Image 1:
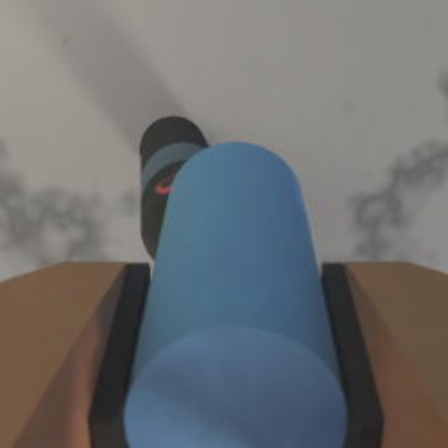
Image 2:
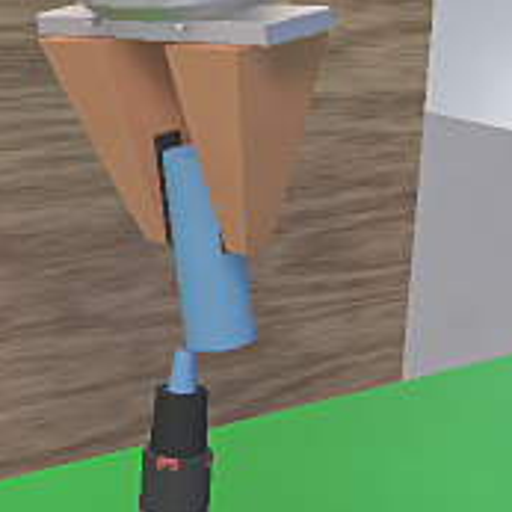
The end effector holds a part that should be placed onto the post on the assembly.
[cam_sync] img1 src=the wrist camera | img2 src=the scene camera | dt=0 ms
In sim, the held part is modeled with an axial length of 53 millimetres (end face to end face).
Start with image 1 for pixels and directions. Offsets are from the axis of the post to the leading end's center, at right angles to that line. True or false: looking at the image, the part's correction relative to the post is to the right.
False

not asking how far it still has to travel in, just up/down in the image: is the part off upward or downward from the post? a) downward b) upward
b

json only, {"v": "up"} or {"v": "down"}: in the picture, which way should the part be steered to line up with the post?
{"v": "down"}

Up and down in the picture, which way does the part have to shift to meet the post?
Down

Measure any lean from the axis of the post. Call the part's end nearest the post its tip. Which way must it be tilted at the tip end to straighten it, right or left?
left

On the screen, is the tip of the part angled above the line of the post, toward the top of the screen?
Yes

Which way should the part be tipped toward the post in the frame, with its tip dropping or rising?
dropping
